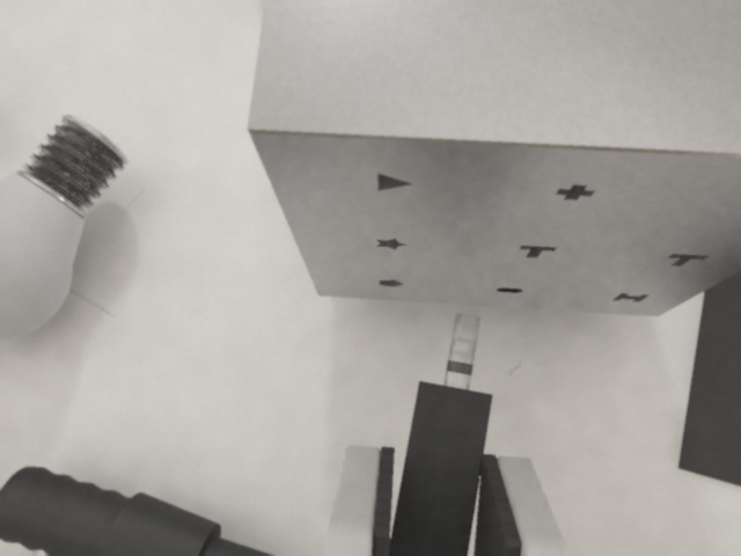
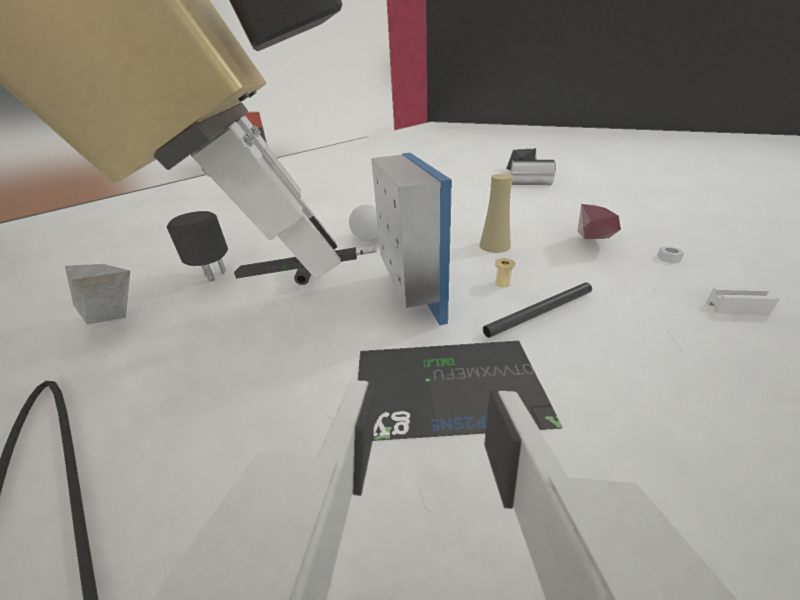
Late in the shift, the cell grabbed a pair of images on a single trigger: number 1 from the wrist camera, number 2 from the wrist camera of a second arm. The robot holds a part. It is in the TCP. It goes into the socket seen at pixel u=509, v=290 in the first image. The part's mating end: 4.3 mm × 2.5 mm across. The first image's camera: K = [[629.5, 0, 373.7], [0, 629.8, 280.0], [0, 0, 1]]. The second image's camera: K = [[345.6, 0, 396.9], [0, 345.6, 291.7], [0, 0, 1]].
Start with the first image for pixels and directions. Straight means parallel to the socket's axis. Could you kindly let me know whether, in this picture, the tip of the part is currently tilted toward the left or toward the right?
The tip is tilted toward the right.
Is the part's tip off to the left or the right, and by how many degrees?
The right, 8°
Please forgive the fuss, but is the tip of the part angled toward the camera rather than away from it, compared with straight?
Yes
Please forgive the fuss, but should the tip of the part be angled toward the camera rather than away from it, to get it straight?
No
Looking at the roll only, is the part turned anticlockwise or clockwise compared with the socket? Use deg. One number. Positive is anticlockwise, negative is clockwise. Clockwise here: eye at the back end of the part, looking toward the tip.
+8
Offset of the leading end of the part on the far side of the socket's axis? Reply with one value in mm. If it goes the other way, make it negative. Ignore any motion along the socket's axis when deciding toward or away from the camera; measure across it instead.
-6.7
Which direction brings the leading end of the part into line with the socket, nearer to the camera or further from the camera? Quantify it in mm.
Further, 6.7 mm
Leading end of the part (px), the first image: (468, 316)
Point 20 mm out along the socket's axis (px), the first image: (508, 401)
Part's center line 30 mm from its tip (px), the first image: (437, 496)
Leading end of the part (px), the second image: (376, 249)
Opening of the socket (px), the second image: (390, 261)
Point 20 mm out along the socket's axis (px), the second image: (358, 267)
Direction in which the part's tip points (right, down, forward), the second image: [0.99, -0.16, 0.03]
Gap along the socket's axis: 6.7 mm
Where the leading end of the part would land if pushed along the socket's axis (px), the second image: (387, 248)
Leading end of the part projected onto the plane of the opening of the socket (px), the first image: (469, 279)
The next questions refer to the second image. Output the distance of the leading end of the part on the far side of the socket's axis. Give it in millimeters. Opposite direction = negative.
+4.6
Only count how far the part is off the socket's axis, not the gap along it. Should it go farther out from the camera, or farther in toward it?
Farther in toward the camera, 4.6 mm.
